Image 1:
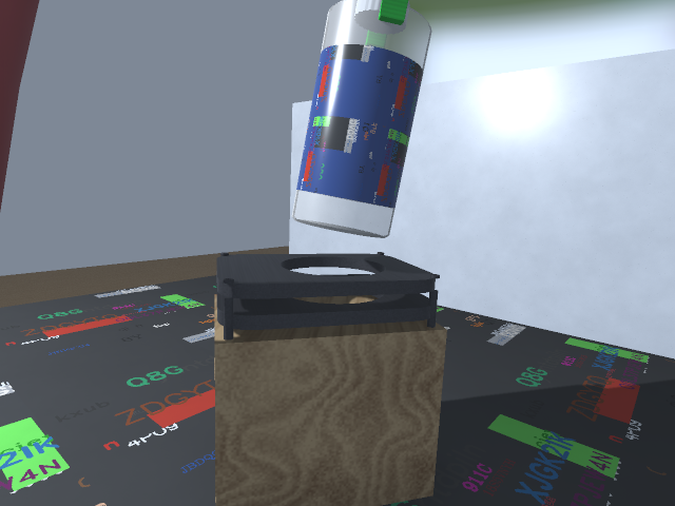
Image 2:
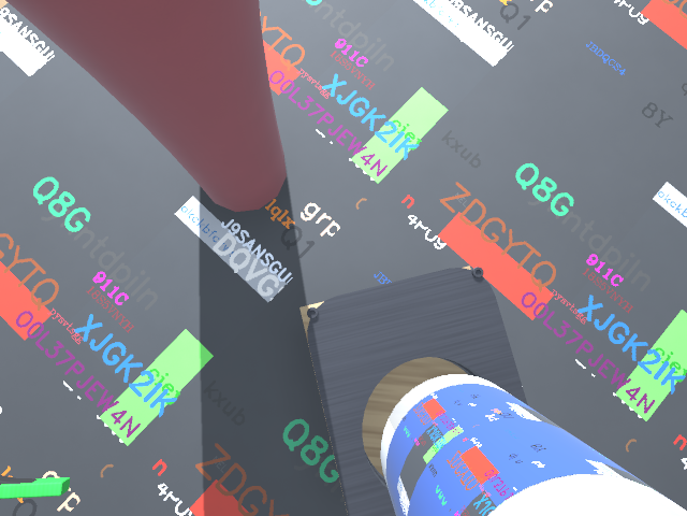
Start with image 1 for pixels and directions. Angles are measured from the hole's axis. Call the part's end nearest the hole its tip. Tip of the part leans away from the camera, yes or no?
No

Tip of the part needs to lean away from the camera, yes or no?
Yes

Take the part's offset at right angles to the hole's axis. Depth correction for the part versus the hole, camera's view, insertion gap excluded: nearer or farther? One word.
nearer

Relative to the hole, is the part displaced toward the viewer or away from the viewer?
Away from the viewer

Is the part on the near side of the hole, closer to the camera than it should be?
No

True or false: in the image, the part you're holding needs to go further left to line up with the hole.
True

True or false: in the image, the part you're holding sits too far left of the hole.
False

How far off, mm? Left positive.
-4 mm

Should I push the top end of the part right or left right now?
Left

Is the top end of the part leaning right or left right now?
Right

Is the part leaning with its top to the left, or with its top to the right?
Top to the right
